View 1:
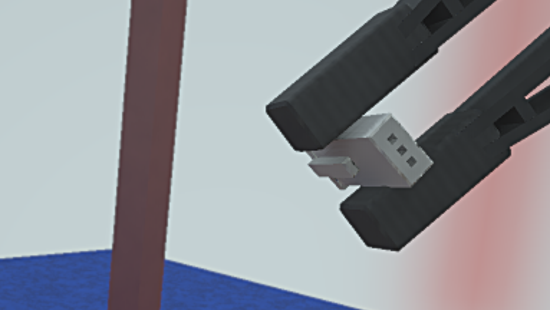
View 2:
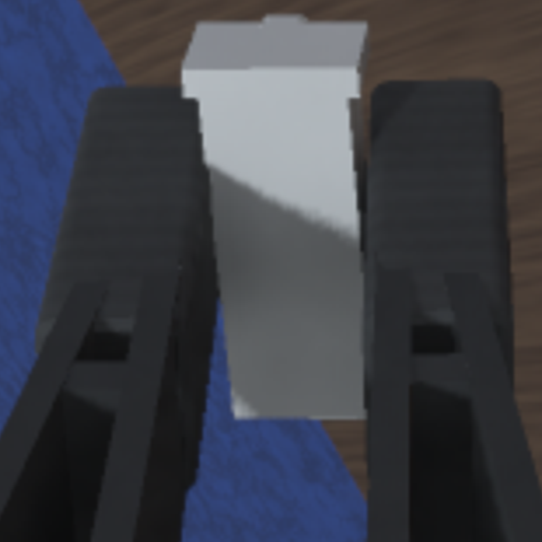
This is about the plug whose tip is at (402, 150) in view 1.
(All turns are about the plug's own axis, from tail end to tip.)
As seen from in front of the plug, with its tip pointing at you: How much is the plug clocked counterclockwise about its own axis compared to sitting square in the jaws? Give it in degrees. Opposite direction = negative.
6

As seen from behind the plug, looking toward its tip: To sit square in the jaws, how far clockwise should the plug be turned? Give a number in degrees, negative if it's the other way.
-6

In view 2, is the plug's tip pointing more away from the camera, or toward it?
Away

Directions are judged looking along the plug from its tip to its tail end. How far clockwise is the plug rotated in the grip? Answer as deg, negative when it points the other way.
-6

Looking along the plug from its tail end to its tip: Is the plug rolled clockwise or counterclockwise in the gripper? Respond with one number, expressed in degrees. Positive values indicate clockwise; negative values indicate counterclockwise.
6
